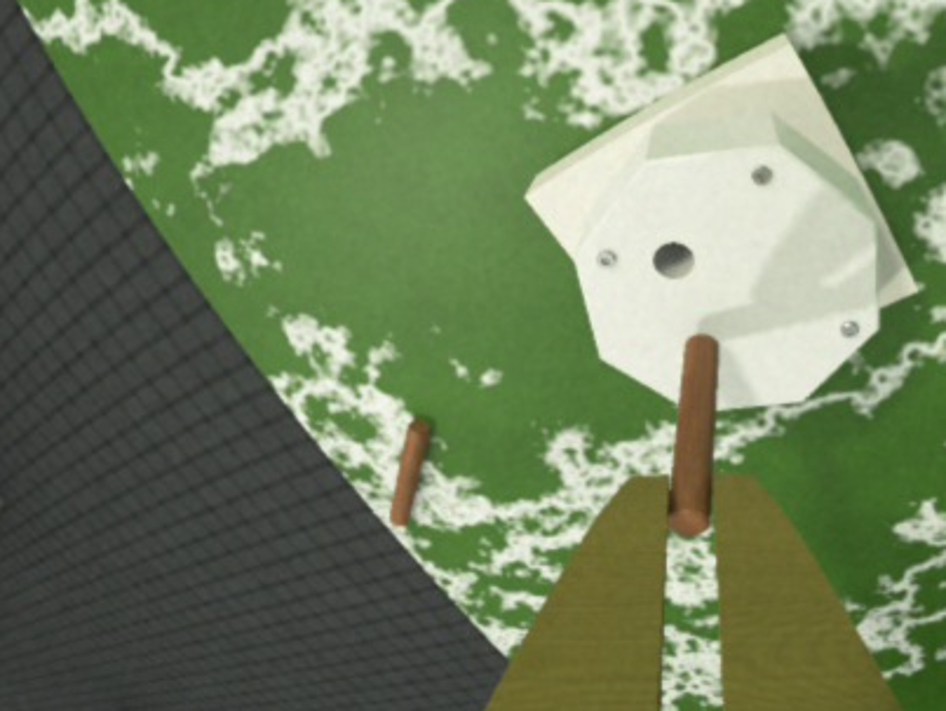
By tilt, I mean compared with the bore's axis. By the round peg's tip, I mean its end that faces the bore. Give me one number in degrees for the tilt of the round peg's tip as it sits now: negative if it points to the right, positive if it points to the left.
-2°

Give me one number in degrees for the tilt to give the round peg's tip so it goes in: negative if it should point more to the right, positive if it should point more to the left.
+2°

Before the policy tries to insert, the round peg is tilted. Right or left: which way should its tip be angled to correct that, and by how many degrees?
Left, 2 degrees

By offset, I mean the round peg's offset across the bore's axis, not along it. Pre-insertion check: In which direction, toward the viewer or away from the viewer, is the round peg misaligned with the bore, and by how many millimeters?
Away from the viewer, 20 mm

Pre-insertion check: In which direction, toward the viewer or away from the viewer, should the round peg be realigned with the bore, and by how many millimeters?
Toward the viewer, 20 mm

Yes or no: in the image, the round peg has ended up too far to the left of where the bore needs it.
No

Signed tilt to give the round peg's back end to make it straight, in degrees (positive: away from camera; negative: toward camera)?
-8°
